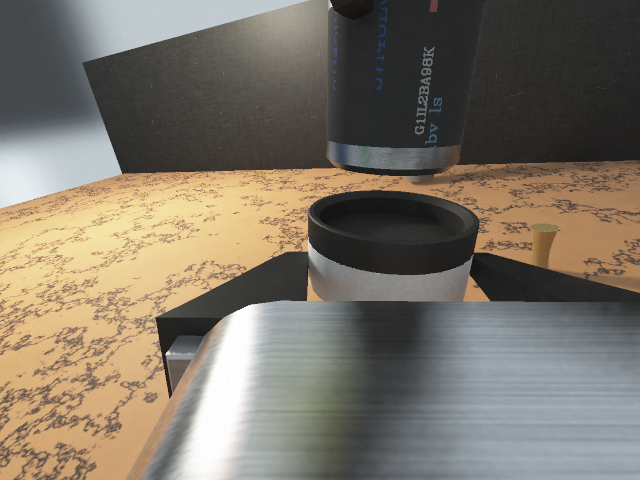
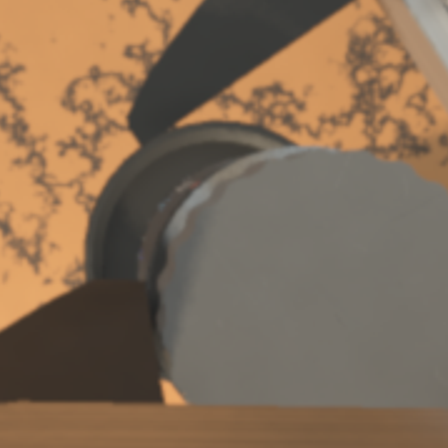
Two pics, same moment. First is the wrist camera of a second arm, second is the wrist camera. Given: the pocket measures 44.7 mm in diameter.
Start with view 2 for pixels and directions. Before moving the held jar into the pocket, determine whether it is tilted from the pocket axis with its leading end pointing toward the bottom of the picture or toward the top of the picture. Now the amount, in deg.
0°
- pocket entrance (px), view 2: (219, 258)
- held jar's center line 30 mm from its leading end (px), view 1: (400, 46)
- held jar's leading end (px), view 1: (389, 164)
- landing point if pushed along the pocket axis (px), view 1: (385, 212)
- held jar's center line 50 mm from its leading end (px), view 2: (312, 308)
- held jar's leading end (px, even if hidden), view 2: (245, 267)

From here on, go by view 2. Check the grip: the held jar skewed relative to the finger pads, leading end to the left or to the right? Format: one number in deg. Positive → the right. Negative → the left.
0
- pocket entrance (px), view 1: (390, 210)
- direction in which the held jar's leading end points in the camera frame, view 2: [0.01, -0.09, 1.00]
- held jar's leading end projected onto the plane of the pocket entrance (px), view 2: (233, 260)
